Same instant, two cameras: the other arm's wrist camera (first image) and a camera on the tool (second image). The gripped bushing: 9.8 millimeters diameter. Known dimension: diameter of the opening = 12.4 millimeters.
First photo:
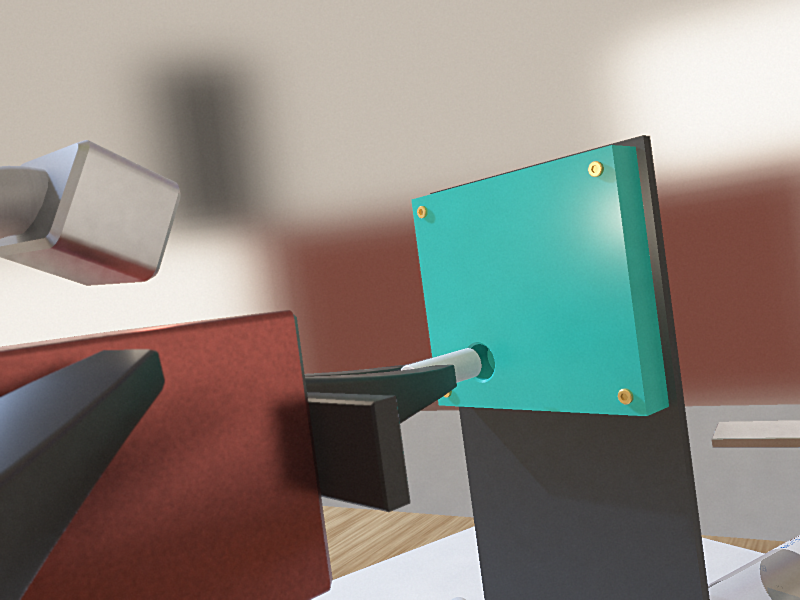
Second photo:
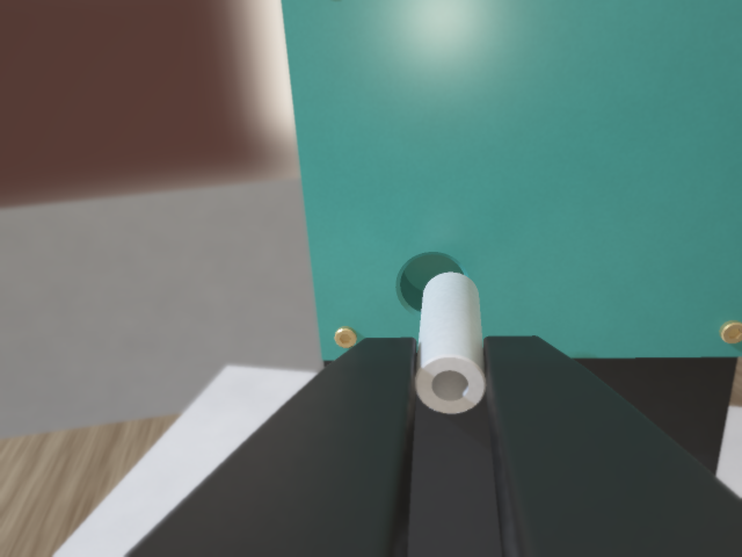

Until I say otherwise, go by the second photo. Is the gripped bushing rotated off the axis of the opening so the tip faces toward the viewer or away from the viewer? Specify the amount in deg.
2 degrees toward
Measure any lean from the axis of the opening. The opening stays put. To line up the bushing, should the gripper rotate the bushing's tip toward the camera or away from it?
Rotate the tip 2° away from the camera.
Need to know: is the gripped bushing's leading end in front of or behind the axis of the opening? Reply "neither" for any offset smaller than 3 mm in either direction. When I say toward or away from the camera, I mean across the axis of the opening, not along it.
neither
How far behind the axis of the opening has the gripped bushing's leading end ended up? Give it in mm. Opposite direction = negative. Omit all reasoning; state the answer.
-1.3
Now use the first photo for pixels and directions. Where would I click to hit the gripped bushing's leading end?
(470, 362)
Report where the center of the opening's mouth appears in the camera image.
(479, 362)
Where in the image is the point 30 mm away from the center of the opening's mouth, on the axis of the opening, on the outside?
(415, 378)
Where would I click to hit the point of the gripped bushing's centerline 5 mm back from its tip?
(459, 365)
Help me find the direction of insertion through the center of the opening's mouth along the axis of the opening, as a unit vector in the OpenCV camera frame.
[0.74, -0.11, 0.67]
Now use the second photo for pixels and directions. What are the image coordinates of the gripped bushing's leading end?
(450, 297)
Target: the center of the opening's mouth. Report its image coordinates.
(432, 286)
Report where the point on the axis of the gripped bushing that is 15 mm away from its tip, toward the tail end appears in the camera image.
(450, 340)
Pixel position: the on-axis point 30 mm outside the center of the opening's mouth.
(429, 368)
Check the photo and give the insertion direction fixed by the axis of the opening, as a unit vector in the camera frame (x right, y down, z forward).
[0.11, -0.40, 0.91]
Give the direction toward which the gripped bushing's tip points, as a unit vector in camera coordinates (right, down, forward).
[0.12, -0.44, 0.89]
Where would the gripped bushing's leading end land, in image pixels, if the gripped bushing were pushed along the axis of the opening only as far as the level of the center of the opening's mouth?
(450, 280)
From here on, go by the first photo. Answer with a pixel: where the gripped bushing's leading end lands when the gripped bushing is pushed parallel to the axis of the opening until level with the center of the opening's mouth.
(486, 358)
